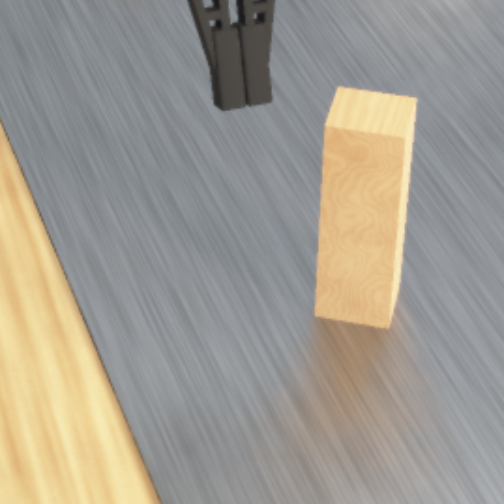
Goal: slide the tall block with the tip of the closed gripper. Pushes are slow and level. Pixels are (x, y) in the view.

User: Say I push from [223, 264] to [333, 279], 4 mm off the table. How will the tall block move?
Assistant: It slides, and turns clockwise by about 20° (seen from above).
